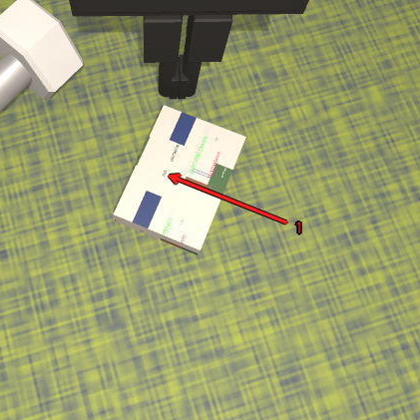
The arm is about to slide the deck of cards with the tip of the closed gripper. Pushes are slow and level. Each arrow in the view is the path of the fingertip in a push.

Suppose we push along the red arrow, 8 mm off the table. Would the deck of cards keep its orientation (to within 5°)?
Yes.
